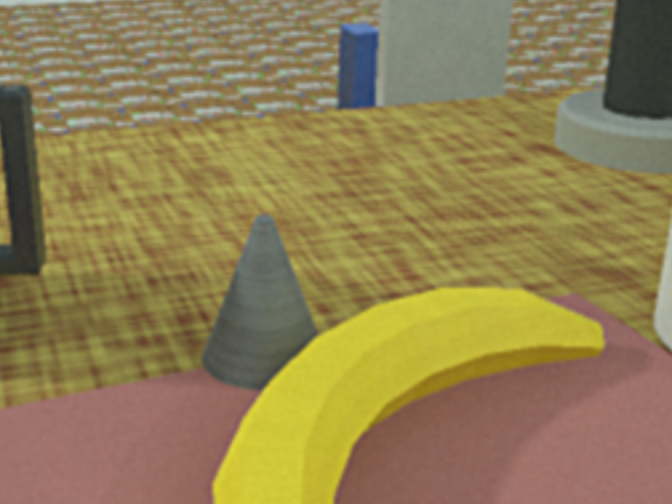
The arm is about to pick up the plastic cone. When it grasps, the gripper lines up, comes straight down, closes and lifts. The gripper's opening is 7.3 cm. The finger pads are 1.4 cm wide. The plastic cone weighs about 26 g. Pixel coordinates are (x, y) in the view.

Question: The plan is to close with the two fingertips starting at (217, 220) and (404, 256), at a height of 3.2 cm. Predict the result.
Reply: The fingers miss it, and close on air.
